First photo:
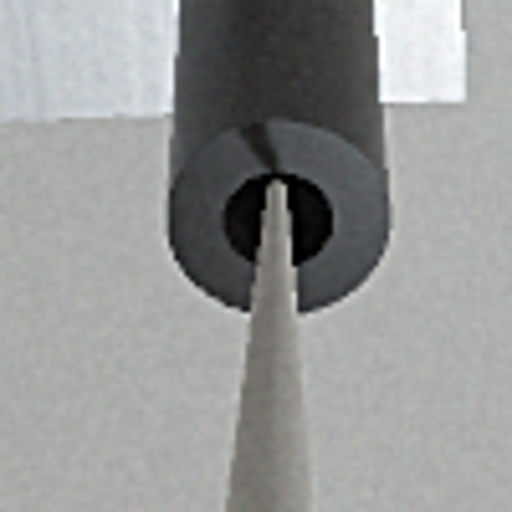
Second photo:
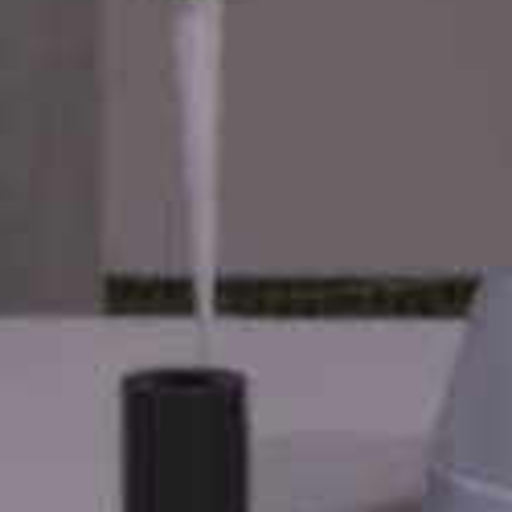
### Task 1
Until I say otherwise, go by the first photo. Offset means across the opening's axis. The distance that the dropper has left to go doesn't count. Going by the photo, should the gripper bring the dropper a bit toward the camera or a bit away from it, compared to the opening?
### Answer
A bit away from the camera, 3.1 mm.

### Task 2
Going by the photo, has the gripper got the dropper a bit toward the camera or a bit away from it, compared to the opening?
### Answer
A bit toward the camera, 3.1 mm.
